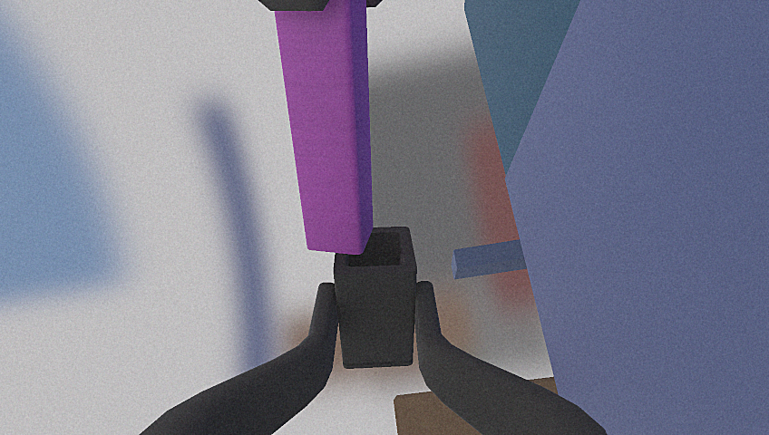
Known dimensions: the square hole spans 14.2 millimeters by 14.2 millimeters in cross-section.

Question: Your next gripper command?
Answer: Twist the held square piece 13° anticlockwise, as seen from its rear end. Shift the held square piece 8 mm to the right and 2 mm nearer to the camera. Then guide it straight in.
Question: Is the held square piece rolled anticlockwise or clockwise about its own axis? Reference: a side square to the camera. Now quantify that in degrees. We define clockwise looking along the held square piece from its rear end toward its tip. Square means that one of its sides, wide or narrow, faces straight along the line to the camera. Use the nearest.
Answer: clockwise, 19°
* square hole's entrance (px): x=374, y=248
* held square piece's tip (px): x=341, y=236
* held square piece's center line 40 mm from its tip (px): x=327, y=66
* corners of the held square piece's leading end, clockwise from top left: x=323, y=220, x=374, y=225, x=361, y=255, x=305, y=249
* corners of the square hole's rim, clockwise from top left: x=347, y=233, x=400, y=231, x=405, y=264, x=344, y=267
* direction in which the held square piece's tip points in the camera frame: [0.01, 0.87, 0.50]
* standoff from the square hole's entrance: 3 mm
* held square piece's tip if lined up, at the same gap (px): x=374, y=239
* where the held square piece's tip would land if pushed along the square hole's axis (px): x=342, y=244
